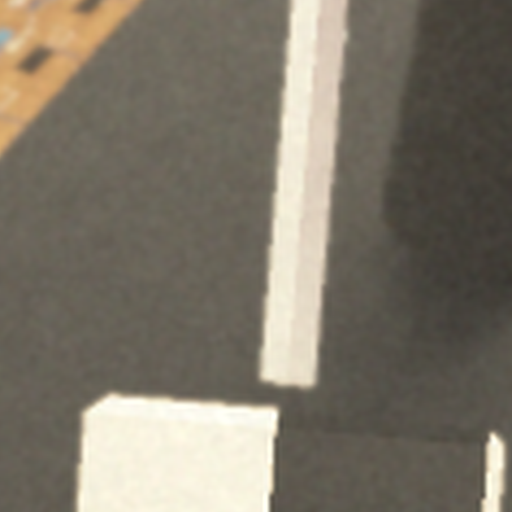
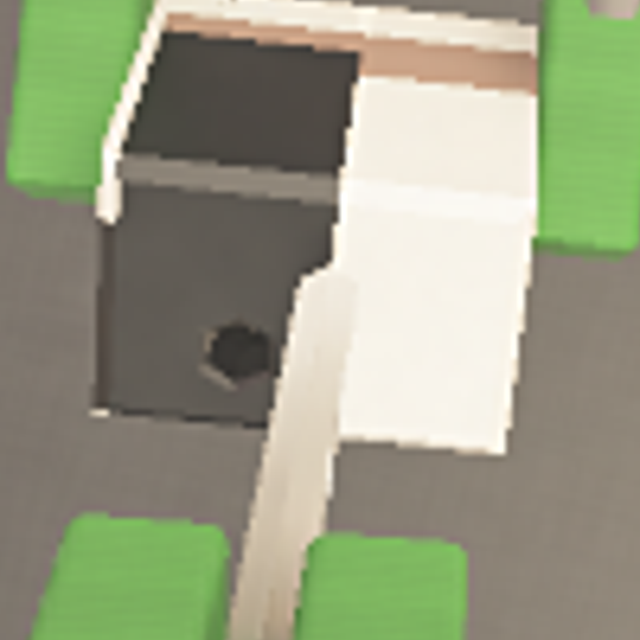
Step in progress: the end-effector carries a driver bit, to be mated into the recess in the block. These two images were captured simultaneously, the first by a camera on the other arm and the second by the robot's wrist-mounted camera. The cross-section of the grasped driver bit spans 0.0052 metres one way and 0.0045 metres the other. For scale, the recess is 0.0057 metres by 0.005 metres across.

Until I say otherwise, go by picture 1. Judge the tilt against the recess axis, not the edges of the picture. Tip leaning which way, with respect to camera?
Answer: Away from the camera.
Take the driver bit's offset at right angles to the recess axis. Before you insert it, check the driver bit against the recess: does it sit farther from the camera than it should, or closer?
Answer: Closer
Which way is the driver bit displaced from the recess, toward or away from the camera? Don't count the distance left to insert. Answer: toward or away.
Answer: toward
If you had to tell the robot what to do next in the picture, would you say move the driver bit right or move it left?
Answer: I'd say move it right.
